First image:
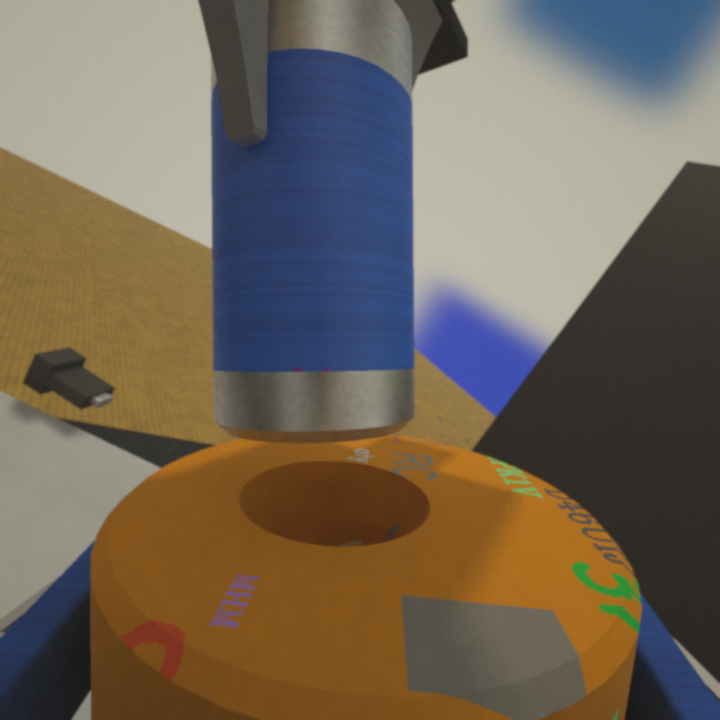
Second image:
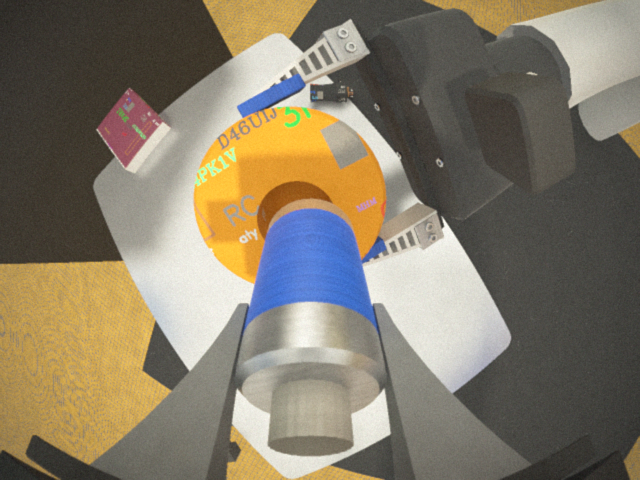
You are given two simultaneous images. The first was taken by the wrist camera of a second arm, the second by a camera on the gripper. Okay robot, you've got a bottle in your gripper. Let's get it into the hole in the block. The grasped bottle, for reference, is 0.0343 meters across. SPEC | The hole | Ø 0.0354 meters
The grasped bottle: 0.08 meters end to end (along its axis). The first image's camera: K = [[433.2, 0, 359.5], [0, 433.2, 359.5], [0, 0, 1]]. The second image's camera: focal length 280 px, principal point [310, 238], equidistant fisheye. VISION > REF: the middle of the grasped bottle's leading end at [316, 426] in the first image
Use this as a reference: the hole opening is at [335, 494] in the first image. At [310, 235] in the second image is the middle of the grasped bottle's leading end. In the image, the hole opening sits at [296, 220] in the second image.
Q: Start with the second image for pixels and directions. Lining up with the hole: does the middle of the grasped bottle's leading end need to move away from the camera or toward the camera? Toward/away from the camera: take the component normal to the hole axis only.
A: Toward

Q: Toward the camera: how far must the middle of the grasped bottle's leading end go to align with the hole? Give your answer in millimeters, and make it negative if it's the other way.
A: 2.1

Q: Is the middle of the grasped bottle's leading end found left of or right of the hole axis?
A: Right

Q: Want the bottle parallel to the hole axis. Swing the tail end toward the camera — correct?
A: Yes

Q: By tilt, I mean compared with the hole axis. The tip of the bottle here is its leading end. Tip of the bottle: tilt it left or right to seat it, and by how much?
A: Left by 4°

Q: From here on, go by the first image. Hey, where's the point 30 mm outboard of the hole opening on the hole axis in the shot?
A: [346, 336]

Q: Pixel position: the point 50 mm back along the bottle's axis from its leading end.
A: [314, 142]

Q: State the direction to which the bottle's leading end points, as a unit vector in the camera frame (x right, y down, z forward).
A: [0.01, 1.00, 0.00]

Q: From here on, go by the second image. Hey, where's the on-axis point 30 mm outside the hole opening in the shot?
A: [298, 250]

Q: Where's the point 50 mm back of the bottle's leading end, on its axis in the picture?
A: [310, 336]

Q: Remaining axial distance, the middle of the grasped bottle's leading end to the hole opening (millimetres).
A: 14.0 mm

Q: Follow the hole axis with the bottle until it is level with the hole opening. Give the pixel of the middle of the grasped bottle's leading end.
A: [308, 223]

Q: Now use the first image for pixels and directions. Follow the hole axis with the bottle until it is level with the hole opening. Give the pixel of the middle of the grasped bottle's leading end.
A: [312, 502]
